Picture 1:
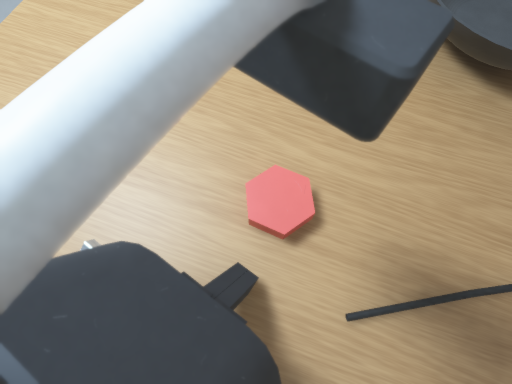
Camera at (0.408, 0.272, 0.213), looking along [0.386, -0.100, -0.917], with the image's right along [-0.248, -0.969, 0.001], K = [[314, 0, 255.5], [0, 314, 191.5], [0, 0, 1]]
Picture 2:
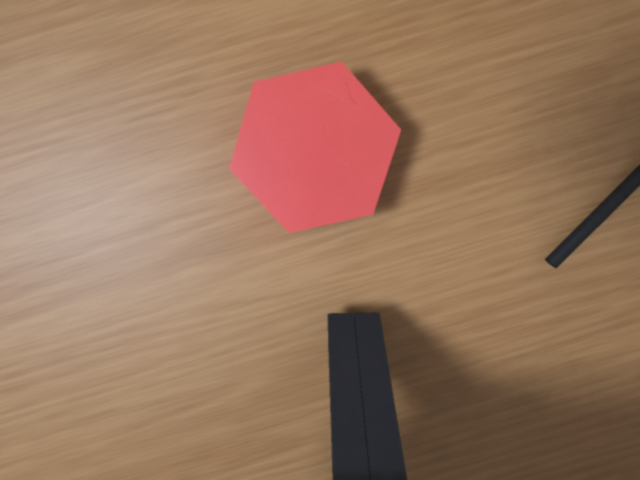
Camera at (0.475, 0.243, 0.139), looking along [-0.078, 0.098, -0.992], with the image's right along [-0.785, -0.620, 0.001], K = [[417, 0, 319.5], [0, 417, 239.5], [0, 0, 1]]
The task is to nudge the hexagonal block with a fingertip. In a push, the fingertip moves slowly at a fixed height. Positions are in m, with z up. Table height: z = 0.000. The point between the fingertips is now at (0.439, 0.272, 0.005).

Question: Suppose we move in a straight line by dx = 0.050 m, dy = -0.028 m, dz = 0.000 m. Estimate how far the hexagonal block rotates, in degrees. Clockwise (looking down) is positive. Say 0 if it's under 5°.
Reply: 21

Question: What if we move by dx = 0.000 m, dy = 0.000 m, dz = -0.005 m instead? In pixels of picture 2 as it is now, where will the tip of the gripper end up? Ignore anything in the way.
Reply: (350, 320)

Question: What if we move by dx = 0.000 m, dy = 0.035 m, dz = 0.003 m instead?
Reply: (287, 405)
